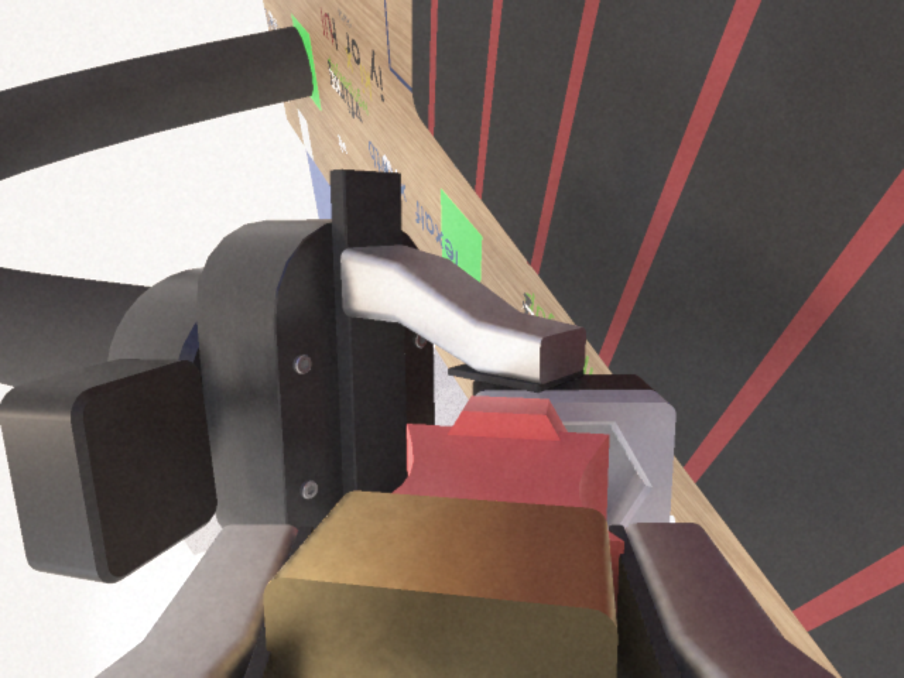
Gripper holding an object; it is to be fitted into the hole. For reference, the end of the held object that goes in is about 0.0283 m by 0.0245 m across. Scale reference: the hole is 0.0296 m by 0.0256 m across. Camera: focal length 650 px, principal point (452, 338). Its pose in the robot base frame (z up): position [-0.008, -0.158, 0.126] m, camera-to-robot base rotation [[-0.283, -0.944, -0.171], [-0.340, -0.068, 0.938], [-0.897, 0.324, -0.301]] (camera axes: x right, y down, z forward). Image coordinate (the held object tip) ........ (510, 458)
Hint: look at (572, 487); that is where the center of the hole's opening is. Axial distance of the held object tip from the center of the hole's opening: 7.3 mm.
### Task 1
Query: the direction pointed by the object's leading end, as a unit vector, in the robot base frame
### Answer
[-0.06, 0.85, -0.52]
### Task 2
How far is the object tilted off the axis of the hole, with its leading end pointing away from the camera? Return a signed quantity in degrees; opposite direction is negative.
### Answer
3
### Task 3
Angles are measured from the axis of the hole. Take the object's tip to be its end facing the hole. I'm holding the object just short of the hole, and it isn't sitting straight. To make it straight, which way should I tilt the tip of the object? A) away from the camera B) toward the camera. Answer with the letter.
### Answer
B
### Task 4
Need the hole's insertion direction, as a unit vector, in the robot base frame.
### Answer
[0.00, 0.93, -0.37]
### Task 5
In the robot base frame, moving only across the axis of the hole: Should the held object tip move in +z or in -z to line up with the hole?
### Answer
-z
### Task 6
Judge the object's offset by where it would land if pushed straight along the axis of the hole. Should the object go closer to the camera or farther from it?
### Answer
Farther
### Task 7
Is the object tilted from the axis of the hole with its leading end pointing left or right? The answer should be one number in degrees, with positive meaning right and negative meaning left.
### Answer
10
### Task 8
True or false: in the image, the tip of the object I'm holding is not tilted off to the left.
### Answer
True
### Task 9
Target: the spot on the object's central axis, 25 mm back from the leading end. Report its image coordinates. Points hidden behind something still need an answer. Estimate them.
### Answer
(492, 517)
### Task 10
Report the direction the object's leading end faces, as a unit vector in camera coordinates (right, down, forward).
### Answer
[0.19, -0.17, 0.97]
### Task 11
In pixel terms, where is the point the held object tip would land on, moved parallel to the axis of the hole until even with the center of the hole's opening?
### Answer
(507, 445)
